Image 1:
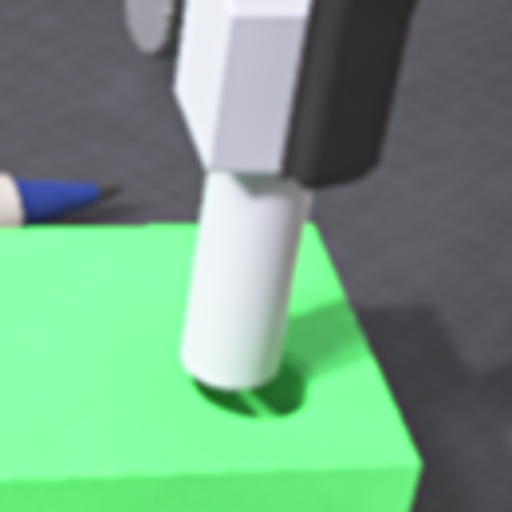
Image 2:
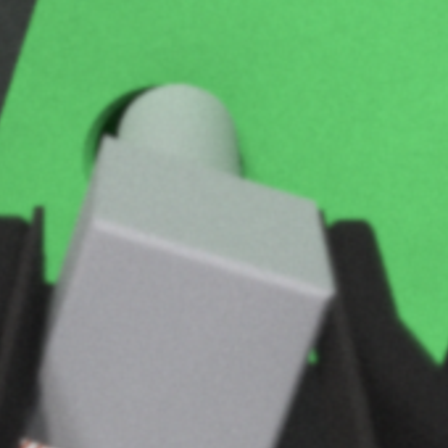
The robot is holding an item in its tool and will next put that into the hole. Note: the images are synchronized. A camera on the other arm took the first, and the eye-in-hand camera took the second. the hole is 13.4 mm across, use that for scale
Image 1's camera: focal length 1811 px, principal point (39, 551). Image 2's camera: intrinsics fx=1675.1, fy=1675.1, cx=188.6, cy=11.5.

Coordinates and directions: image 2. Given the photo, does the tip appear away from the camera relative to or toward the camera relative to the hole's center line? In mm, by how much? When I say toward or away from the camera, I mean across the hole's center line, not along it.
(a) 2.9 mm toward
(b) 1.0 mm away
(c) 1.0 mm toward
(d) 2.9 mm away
a
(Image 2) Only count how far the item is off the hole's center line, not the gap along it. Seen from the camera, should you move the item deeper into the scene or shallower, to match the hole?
Deeper
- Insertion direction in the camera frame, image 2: [0.00, -0.25, 0.97]
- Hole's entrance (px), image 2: (161, 161)
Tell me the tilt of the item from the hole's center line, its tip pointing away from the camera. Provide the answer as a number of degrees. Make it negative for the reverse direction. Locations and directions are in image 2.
0
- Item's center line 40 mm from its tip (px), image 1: (284, 42)
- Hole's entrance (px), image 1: (254, 379)
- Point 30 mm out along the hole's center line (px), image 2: (156, 286)
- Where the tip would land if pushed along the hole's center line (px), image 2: (178, 132)
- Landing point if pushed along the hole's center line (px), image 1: (226, 377)
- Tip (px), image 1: (229, 358)
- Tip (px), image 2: (177, 141)
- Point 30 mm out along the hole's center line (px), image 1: (296, 155)
